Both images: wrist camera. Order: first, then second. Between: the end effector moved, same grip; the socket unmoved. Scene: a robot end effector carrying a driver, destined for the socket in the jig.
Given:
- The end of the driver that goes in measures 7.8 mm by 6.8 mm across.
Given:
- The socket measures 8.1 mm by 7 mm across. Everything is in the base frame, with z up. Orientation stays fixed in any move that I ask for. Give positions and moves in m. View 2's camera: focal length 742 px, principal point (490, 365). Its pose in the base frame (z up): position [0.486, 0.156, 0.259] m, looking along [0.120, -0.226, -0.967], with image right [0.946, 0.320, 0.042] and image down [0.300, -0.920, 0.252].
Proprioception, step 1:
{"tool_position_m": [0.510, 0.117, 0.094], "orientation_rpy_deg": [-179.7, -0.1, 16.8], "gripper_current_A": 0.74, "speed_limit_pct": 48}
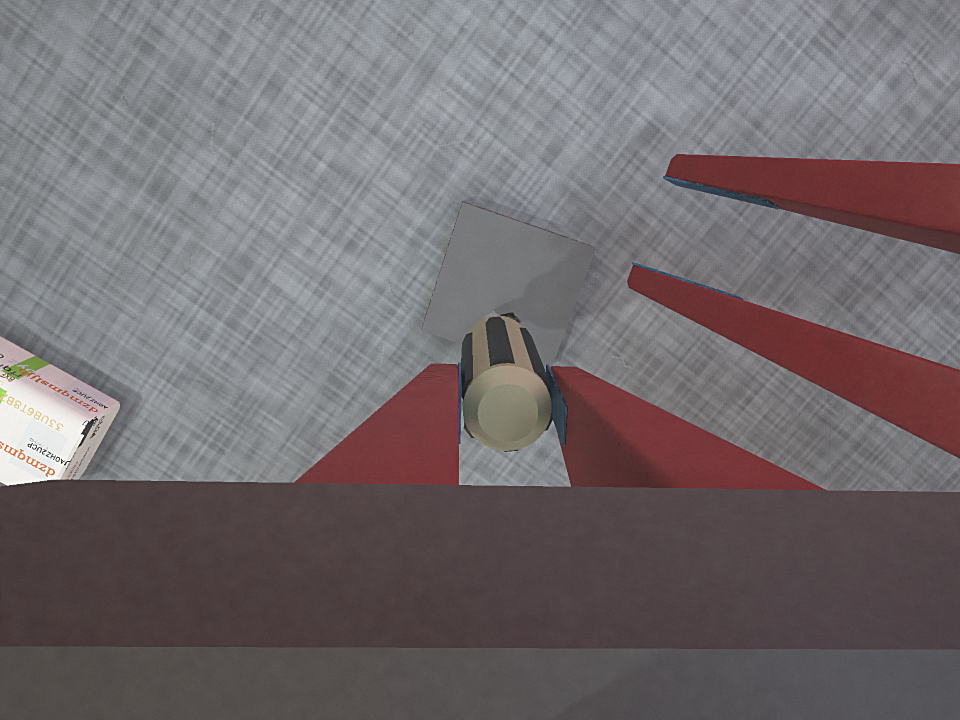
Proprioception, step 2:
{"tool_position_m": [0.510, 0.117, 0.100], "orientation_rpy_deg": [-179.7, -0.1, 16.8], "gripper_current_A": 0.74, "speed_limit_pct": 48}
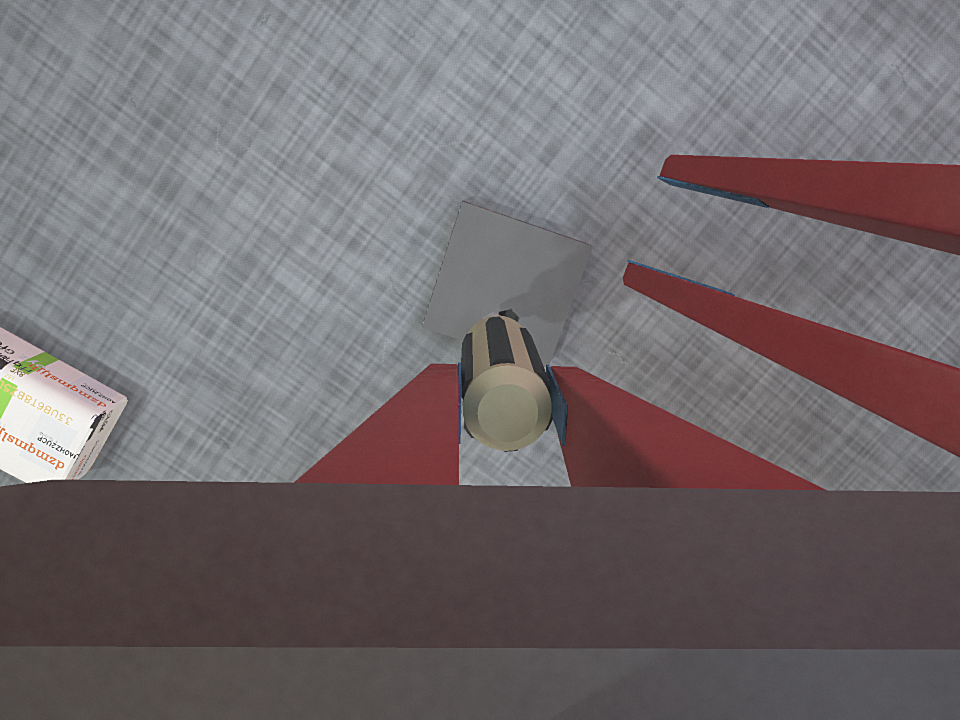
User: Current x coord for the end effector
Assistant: 0.510 m
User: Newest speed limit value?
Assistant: 48%
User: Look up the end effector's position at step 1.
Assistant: [0.510, 0.117, 0.094]
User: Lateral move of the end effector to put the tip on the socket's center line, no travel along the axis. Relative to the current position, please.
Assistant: [0.006, 0.000, 0.000]
